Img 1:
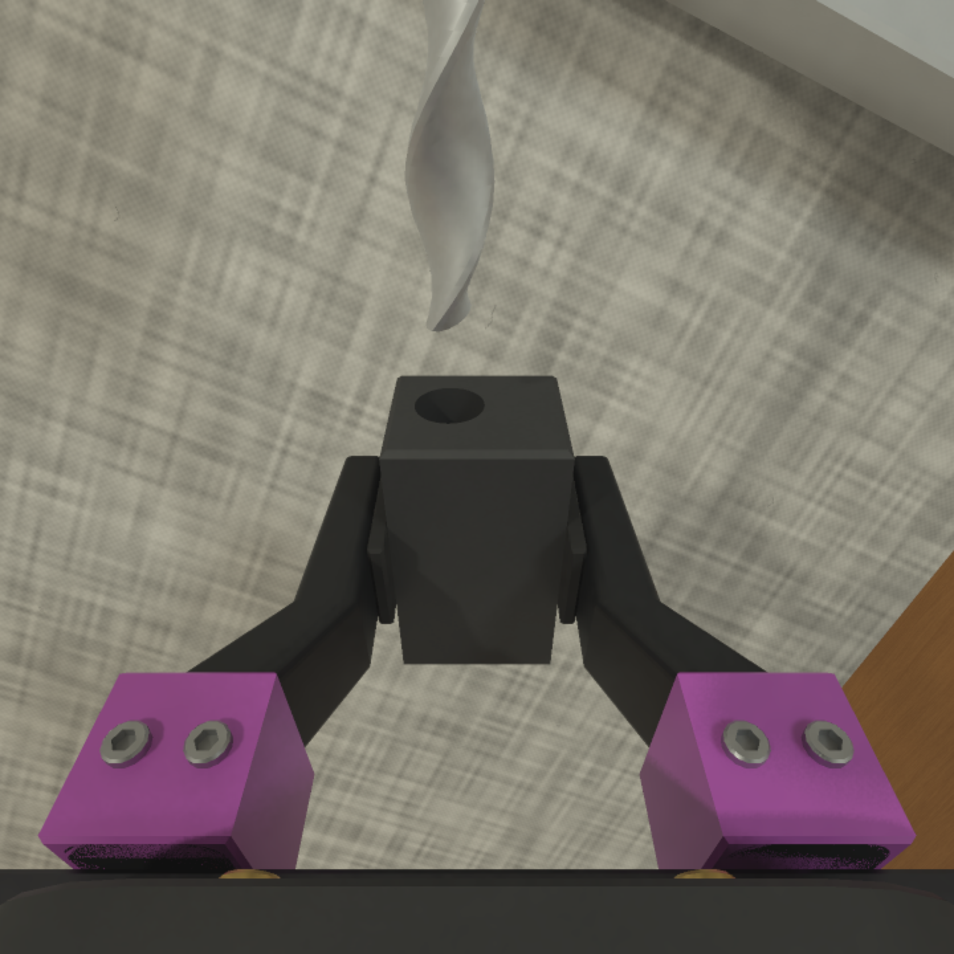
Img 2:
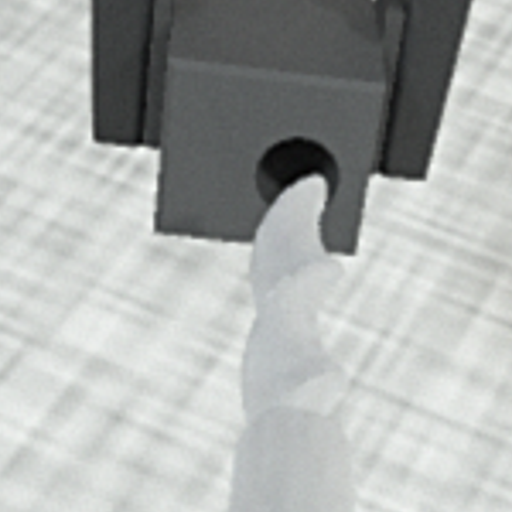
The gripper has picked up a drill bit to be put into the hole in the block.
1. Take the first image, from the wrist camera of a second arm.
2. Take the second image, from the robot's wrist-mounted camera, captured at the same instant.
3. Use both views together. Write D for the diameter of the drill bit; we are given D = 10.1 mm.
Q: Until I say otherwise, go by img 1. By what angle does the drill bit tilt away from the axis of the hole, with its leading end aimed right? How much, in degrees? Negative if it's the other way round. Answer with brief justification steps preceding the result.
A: Leading end at (449, 314)
30 mm back along its center line: (451, 31)
If it were straight, that would be at (440, 28)
The difference has a component of 9.8 px right
At about 10.11 px/mm, that's 9.8 / 10.11 = 1.0 mm
Its tail end leans asin(1.0 / 30) = 2° that way, so its leading end points left
=> -2

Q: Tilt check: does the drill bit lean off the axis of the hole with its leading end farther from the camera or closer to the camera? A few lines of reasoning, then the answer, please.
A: If it were straight, the drill bit would be seen about 68° from end-on
It's seen about 63° from end-on
Its tail end leans 68 - 63 = 5° closer to the camera, so its leading end points farther from the camera
=> Farther

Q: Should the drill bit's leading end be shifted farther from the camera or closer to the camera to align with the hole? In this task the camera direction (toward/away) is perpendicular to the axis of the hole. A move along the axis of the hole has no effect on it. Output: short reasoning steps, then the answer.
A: Img 1: leading end at (449, 314), hole at (449, 405)
Img 2: leading end at (298, 213), hole at (297, 177)
Let g be the gap along the axis, d the offset away from img 1's camera, and s the offset to the right in img 1
s ≈ 0.3 mm
In img 1 it looks 11.7 mm out along the axis: 0.86 g + 0.5 d = 11.7
In img 2 it looks 4.0 mm out along the axis: 0.42 g + 0.9 d - 0.11 s = 4.0
Solving: g = 15.1 mm, d = -2.6 mm
=> Farther
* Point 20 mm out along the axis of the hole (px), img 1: (445, 269)
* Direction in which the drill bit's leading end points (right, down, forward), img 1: [-0.04, 0.74, 0.67]
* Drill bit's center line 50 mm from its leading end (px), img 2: (294, 416)
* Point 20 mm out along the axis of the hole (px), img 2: (300, 253)
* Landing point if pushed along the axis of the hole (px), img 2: (296, 158)
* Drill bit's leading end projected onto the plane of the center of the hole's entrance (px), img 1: (451, 413)

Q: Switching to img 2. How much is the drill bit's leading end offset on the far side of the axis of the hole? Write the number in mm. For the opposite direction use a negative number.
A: -2.4

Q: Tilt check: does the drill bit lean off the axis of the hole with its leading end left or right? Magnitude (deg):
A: Right, 1°
